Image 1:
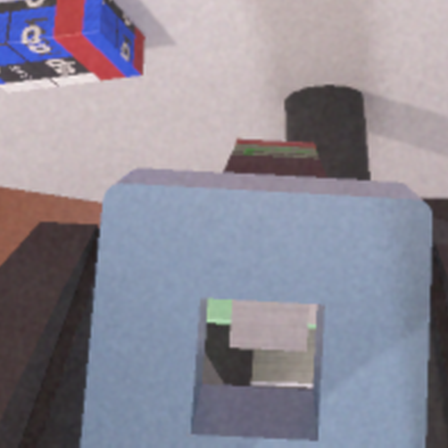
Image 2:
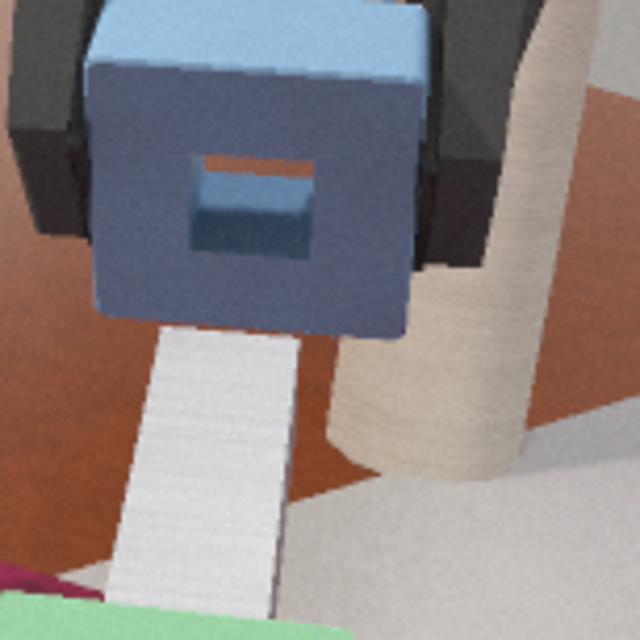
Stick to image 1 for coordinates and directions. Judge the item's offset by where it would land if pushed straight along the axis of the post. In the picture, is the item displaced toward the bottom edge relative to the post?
No
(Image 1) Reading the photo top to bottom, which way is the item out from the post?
Toward the top
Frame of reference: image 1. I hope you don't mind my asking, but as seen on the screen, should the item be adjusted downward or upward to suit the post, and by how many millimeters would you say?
Downward, 4 mm
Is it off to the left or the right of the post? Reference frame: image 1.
left
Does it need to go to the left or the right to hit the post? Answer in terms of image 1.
right
